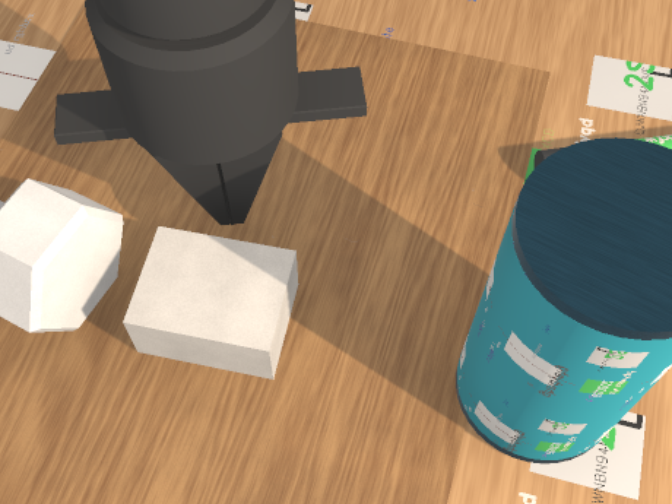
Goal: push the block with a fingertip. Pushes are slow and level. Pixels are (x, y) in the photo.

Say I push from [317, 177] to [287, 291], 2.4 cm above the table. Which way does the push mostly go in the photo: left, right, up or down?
down

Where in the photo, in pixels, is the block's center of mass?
[215, 302]

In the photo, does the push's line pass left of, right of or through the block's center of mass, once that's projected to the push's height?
Right of it

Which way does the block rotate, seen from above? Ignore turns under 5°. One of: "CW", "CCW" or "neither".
CW
